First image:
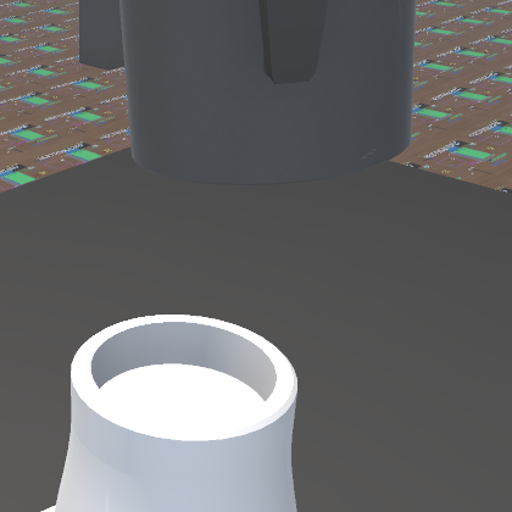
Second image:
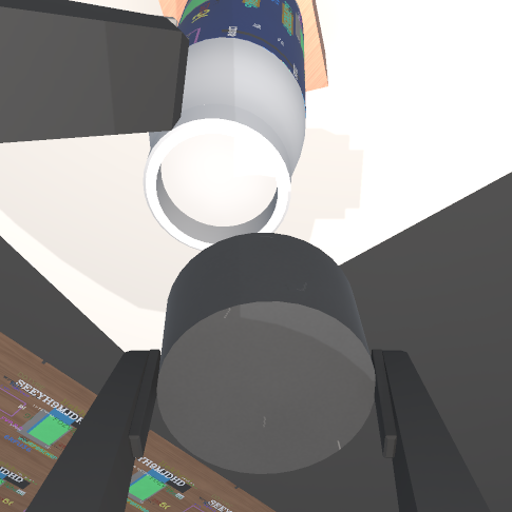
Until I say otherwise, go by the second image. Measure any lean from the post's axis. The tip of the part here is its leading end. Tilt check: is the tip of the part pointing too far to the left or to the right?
left

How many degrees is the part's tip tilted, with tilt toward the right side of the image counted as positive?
-4°

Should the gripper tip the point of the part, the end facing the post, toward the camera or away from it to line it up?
Toward the camera

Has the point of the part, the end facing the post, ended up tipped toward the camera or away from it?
Away from it

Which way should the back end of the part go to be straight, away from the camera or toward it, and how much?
Away from the camera, 6 degrees.

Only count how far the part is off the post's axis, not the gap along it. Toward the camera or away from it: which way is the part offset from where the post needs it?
Away

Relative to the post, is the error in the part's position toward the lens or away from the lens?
Away from the lens

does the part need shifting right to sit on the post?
no

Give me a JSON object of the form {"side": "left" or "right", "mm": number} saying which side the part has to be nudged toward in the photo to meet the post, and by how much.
{"side": "left", "mm": 14.6}
